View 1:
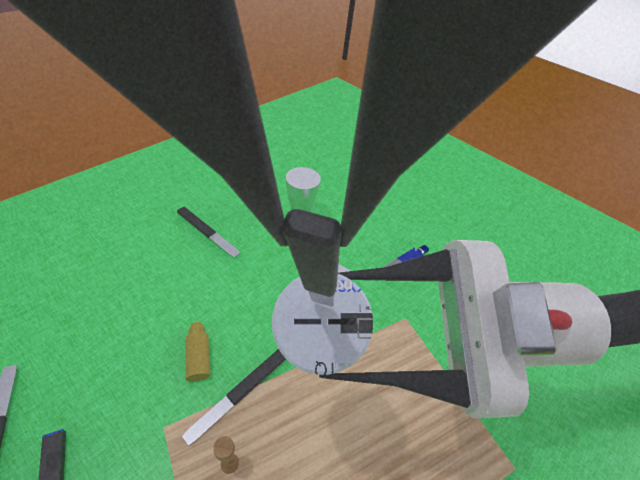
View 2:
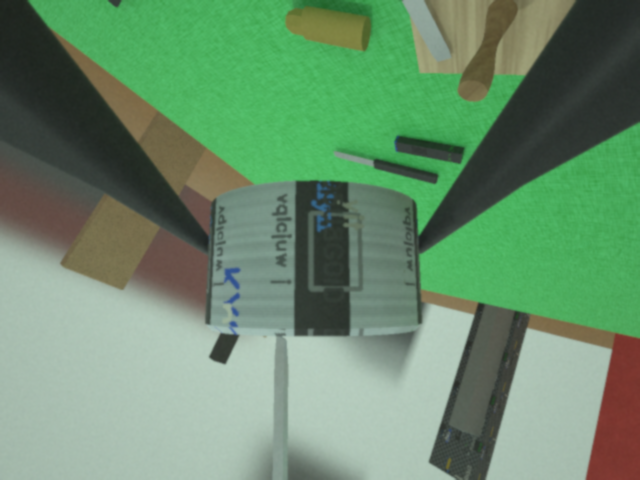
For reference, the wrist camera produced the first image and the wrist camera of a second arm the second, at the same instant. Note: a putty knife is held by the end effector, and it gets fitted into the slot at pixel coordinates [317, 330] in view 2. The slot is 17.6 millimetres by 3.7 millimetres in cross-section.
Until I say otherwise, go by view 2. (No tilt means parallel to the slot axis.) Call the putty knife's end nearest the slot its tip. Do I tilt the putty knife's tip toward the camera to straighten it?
No.

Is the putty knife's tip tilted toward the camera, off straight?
Yes.

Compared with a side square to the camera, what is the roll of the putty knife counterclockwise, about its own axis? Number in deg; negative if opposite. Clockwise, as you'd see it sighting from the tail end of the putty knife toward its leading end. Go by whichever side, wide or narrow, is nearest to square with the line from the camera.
-12

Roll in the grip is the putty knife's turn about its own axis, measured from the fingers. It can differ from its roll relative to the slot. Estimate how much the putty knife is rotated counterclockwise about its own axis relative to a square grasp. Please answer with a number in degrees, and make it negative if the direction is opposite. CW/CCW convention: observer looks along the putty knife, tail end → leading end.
-16

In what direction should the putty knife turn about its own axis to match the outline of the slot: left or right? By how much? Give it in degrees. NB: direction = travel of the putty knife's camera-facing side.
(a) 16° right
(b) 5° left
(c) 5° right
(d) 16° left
d

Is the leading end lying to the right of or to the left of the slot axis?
Left

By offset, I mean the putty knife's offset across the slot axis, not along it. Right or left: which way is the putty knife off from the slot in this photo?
It's off to the left.

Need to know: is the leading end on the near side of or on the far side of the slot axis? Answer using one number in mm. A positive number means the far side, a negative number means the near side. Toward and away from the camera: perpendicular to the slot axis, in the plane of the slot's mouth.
13

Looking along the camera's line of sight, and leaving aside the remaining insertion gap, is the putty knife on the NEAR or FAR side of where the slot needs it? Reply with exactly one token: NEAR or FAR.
FAR
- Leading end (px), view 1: (322, 303)
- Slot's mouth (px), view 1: (341, 321)
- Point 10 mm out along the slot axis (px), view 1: (341, 320)
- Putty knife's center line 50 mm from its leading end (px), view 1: (320, 290)
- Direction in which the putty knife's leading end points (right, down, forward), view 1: [0.03, 0.32, 0.95]
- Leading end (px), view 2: (281, 337)
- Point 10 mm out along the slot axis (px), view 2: (317, 365)
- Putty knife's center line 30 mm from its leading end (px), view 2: (280, 433)
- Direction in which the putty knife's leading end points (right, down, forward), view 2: [0.00, -0.99, 0.14]
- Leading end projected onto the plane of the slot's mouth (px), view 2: (281, 327)
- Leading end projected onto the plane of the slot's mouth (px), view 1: (322, 304)

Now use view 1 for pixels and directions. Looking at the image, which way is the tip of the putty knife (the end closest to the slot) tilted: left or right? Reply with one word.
right

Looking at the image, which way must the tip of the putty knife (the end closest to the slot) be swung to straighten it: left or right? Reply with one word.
left
